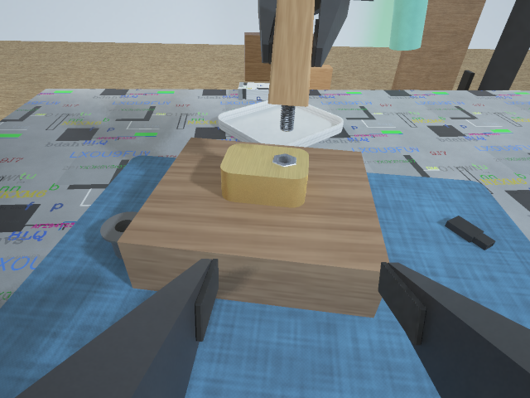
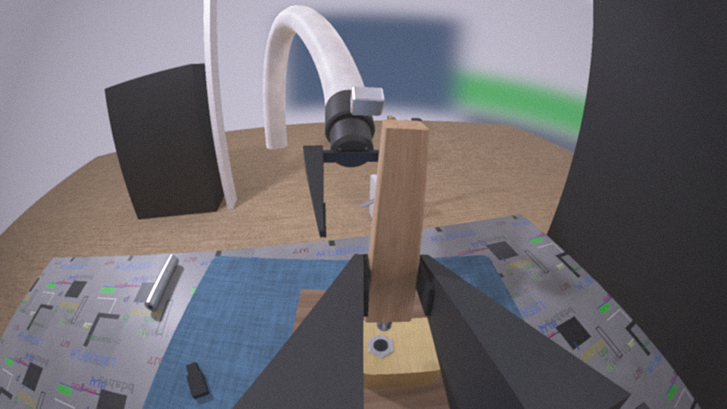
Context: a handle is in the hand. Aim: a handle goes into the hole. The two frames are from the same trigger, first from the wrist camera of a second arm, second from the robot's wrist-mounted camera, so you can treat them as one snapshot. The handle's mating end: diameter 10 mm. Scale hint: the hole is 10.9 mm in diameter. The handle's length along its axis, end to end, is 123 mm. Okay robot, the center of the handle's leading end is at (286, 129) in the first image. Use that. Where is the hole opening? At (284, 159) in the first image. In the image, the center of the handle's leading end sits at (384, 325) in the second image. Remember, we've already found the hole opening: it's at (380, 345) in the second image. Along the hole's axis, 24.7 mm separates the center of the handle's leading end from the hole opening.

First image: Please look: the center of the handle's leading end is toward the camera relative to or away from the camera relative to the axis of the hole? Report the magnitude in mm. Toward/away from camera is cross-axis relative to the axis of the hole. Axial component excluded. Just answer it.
0 mm
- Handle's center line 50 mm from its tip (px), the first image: (292, 53)
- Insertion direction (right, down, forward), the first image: [-0.03, 0.80, 0.60]
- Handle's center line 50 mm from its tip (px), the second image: (391, 269)
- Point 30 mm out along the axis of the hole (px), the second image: (384, 321)
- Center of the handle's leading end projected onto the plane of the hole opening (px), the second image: (381, 344)
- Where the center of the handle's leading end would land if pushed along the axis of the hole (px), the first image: (284, 159)
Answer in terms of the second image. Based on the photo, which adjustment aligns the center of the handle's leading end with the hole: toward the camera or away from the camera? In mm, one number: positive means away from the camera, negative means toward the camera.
0
